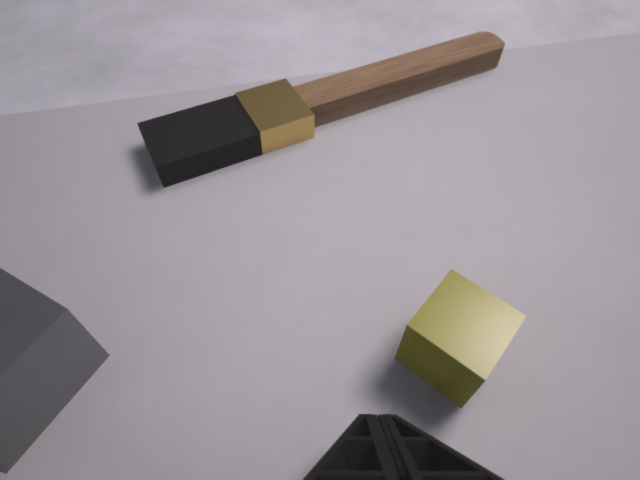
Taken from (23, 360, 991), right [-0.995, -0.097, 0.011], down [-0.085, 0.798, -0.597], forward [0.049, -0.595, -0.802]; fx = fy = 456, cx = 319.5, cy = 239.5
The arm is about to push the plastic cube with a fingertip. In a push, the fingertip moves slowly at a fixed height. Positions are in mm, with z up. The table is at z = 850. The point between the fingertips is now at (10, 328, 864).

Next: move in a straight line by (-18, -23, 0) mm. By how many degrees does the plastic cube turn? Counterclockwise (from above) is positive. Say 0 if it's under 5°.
0

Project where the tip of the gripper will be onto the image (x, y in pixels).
(440, 358)

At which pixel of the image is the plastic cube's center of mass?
(456, 338)

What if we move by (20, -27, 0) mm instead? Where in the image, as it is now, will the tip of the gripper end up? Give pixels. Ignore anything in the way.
(311, 335)

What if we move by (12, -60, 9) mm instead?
(348, 232)

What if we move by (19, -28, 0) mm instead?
(314, 332)
